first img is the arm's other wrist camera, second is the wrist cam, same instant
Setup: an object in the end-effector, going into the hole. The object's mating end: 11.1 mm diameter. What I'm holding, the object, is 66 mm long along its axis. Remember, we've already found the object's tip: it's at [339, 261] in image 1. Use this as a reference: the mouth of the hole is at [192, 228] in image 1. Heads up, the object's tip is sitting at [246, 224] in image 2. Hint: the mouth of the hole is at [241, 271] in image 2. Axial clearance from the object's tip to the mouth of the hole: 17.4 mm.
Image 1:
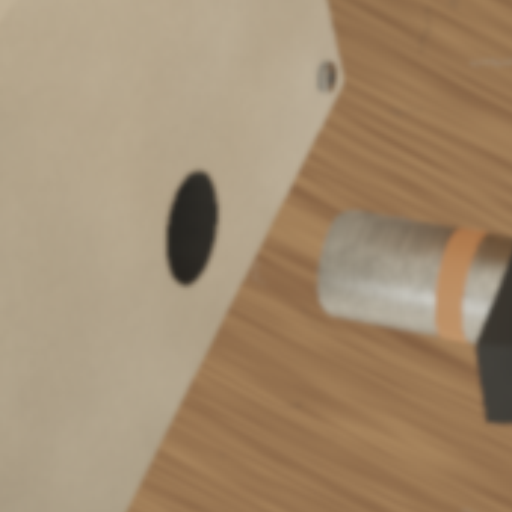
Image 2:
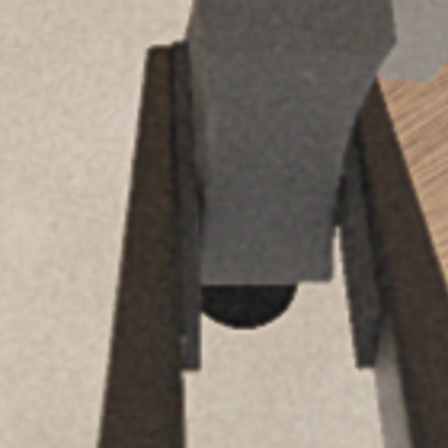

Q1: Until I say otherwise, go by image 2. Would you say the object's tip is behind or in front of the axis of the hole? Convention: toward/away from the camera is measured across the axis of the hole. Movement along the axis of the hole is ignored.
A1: In front
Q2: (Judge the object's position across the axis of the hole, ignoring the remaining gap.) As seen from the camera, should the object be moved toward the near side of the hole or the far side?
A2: far
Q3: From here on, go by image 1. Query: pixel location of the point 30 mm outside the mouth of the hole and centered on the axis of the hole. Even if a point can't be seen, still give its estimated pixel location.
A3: [461, 266]
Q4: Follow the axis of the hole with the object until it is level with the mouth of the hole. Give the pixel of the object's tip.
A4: [187, 238]
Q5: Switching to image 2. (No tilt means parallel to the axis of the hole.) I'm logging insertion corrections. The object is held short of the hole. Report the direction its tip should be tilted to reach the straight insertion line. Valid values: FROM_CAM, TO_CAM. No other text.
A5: TO_CAM
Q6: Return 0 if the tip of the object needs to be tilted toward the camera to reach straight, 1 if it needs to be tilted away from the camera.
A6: 0
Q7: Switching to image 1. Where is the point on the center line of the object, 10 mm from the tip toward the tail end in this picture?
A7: [431, 278]
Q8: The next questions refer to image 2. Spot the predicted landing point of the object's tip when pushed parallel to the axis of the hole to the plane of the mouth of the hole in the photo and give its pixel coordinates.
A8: [242, 285]
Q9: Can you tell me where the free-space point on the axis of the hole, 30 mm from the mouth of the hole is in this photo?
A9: [248, 158]
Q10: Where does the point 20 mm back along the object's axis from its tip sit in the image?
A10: [255, 148]
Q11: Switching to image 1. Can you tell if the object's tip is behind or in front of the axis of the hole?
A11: In front
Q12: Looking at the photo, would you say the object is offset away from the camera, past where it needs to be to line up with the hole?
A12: No
